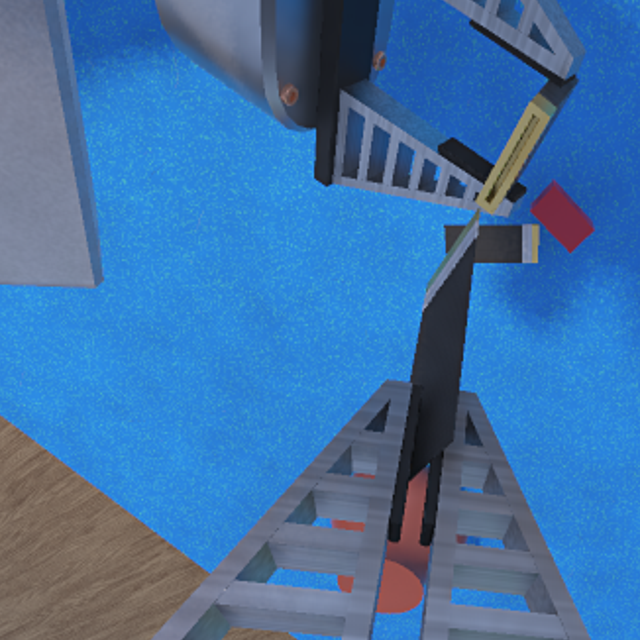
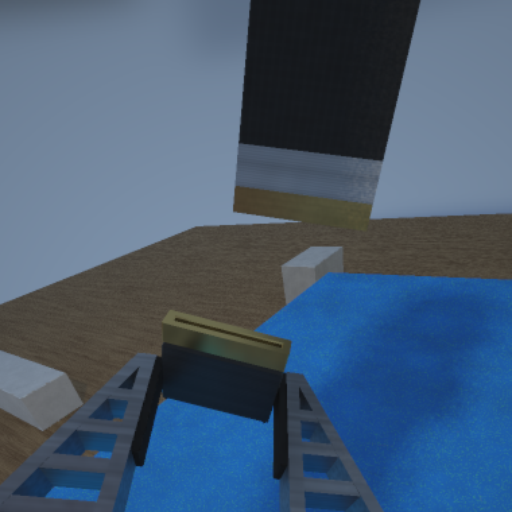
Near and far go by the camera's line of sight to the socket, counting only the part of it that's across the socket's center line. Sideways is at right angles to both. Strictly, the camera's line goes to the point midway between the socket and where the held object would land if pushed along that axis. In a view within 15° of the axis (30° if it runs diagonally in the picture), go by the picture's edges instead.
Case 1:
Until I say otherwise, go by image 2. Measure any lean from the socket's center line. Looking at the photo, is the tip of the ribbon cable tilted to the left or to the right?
To the right.
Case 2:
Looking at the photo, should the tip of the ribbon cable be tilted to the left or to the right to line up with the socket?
To the left.
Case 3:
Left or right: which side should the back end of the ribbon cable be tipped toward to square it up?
Right
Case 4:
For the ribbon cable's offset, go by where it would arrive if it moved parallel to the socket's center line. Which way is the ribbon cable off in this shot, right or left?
It's off to the right.
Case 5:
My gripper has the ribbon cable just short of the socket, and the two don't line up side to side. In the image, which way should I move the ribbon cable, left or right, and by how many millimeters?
Left, 8.9 mm
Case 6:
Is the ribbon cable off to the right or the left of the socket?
It's off to the right.
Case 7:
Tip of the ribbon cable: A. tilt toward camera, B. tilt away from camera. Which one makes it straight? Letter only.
B
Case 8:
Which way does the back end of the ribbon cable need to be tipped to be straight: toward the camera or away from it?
The back end needs to be tipped toward the camera.
